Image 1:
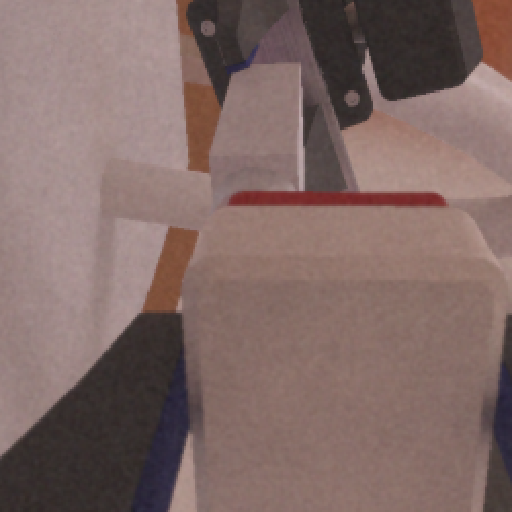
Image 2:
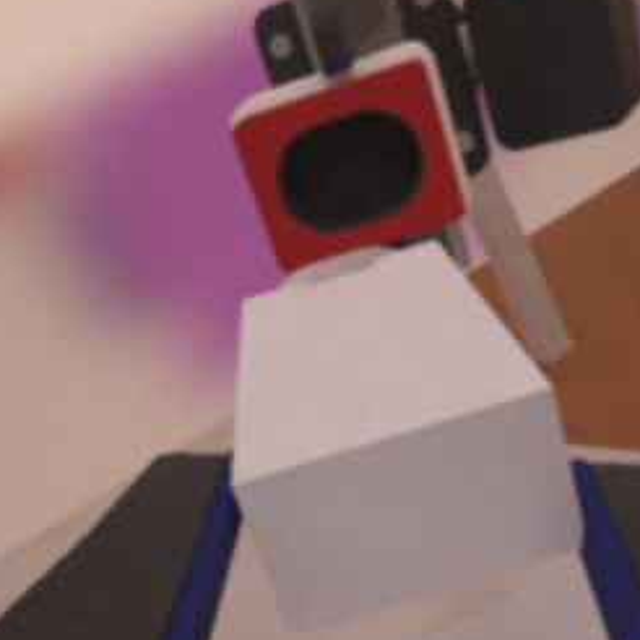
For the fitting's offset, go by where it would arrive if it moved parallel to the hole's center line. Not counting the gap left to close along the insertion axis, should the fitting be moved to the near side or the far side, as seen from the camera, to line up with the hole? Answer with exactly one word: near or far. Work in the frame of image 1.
near
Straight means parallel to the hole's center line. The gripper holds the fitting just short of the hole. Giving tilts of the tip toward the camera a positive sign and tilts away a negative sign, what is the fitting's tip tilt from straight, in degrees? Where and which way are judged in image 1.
-7°
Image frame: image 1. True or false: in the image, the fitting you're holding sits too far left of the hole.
True
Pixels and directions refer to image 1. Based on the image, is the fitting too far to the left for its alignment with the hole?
Yes
